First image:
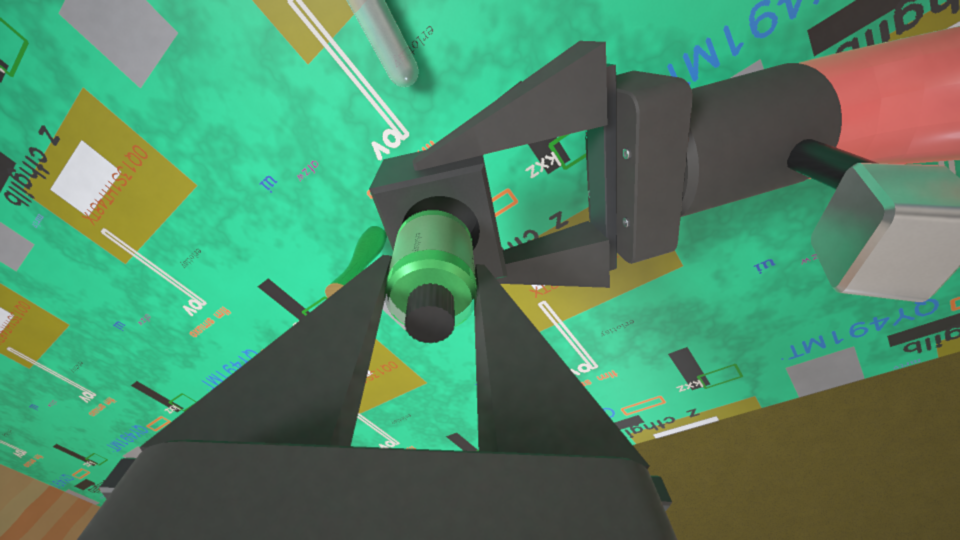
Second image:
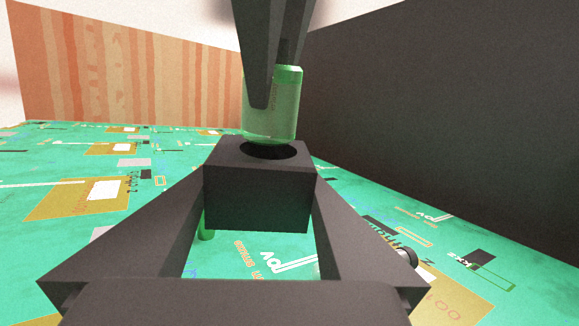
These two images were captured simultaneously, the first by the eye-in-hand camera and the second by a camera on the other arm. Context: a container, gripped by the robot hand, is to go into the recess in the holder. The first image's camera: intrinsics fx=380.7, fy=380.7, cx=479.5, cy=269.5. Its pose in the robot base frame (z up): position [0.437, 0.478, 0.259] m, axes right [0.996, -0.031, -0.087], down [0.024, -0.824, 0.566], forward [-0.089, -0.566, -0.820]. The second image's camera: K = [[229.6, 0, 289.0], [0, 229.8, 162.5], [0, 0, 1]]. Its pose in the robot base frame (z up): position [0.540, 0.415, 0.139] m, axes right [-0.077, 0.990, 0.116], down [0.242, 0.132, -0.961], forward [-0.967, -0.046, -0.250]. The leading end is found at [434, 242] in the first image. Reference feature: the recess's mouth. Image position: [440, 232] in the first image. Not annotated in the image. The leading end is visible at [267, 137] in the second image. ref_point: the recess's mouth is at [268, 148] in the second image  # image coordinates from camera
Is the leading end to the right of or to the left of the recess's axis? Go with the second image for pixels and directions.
Left
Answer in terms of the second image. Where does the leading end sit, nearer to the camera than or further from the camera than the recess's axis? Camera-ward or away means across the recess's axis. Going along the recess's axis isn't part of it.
Further
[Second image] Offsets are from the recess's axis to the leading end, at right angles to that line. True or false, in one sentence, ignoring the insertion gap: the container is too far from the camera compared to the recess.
True, it is too far from the camera.
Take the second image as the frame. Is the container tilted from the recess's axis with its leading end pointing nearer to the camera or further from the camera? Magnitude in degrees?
0.7° further
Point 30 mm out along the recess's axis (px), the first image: [438, 269]
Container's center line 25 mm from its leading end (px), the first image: [432, 274]
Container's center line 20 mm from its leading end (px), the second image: [270, 104]
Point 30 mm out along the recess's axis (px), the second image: [273, 98]
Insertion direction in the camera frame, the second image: [-0.12, 0.92, 0.39]
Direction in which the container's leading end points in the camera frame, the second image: [-0.11, 0.91, 0.40]
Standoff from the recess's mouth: 5.8 mm
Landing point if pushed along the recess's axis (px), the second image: [267, 146]
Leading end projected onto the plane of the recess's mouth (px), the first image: [435, 235]
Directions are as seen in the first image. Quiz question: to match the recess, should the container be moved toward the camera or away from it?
Toward it
